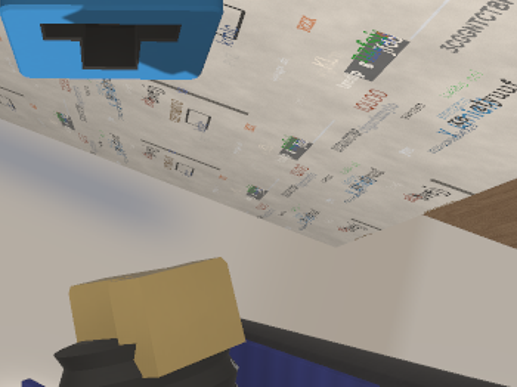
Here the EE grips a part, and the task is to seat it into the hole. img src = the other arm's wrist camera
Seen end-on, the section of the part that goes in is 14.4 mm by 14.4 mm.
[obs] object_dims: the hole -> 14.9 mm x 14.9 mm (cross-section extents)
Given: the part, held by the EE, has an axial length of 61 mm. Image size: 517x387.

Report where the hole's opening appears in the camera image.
(110, 48)
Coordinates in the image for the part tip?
(132, 274)
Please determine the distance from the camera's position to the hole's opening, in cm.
8.9 cm
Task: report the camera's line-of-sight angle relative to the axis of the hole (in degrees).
70
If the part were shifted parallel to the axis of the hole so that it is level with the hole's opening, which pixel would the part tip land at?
(132, 51)
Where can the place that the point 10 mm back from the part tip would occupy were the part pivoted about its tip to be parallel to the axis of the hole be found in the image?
(133, 377)
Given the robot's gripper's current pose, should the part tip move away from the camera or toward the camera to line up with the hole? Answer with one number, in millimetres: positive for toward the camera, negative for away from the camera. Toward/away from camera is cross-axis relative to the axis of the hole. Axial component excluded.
0.9
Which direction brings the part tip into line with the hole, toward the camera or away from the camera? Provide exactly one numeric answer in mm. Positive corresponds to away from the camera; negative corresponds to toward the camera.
-0.9
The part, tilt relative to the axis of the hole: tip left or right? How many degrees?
12 degrees left
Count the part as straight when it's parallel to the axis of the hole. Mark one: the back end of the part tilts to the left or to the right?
right
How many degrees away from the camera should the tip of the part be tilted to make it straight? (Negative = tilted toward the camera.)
6°
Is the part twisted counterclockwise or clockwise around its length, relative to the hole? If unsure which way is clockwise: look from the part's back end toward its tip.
clockwise
